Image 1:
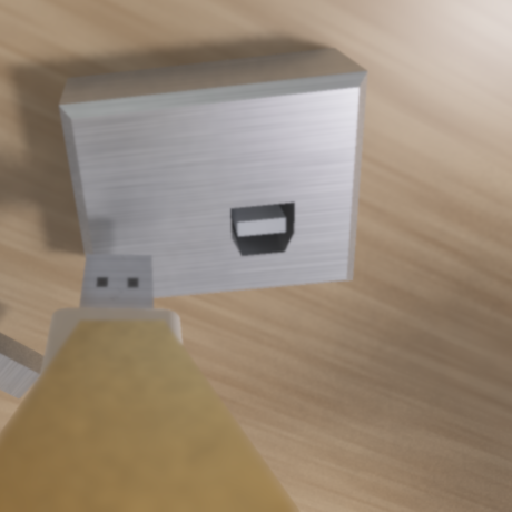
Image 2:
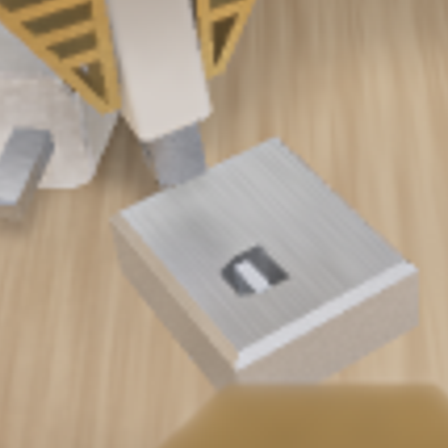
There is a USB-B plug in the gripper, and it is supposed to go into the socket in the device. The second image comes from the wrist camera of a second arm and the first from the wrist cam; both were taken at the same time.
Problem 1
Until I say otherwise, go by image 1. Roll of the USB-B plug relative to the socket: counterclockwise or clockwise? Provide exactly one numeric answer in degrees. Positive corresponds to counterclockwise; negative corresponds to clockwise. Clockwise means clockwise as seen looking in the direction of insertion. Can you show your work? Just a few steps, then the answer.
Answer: Across its tip, its midline runs from (87, 276) to (150, 277)
Matched to the socket, that would run from (87, 279) to (150, 274)
So it's rolled about 7° clockwise
Answer: -7
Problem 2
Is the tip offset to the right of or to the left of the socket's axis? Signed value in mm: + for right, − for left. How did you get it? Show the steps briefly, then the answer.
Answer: Tip at (119, 277), socket at (262, 230)
Gap along the axis ≈ 6.7 mm
Pushed straight in, it lands at (119, 247)
Its miss has a component of 143.9 px left
Scale that way ≈ 7.43 px/mm
Offset = 143.9 / 7.43 = 19.4 mm
Answer: -19.4
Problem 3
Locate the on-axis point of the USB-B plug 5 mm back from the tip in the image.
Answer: (118, 303)
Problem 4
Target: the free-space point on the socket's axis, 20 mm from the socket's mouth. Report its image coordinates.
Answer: (304, 331)
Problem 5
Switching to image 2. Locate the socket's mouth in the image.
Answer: (251, 272)
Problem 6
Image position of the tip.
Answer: (175, 168)
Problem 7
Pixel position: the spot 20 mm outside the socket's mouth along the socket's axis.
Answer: (237, 169)
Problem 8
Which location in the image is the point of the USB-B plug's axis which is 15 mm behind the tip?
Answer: (157, 90)
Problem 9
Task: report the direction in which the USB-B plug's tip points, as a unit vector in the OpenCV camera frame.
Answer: [0.09, 0.75, 0.65]
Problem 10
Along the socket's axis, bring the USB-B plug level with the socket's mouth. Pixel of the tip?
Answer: (181, 200)
